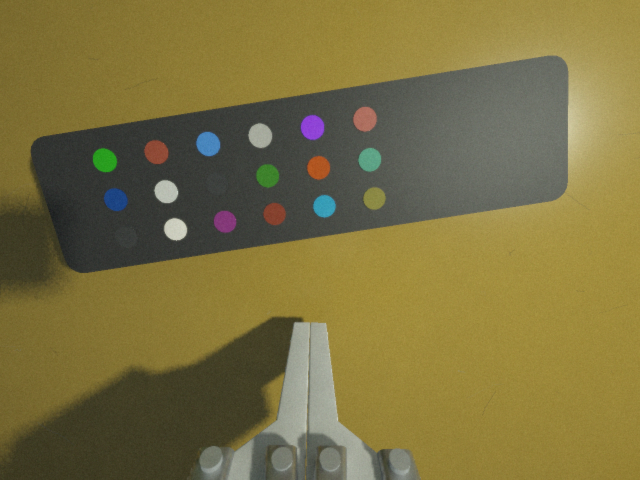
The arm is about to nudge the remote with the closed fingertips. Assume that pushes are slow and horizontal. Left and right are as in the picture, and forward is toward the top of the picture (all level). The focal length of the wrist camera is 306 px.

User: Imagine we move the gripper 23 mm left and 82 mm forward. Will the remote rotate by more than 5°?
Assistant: Yes

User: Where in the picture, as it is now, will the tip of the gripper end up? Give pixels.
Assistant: [236, 107]

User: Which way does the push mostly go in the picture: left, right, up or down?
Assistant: up

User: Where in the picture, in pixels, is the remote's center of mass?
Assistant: [306, 170]
